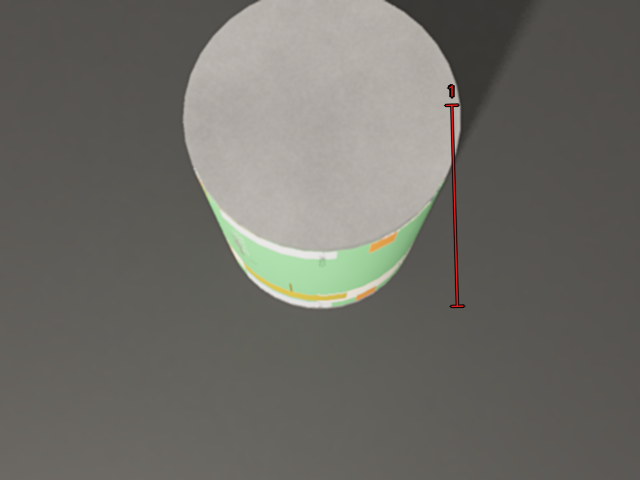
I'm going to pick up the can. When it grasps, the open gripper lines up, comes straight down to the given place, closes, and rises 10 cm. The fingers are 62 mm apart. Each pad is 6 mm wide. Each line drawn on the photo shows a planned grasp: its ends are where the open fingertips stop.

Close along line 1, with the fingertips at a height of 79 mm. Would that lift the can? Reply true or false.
false
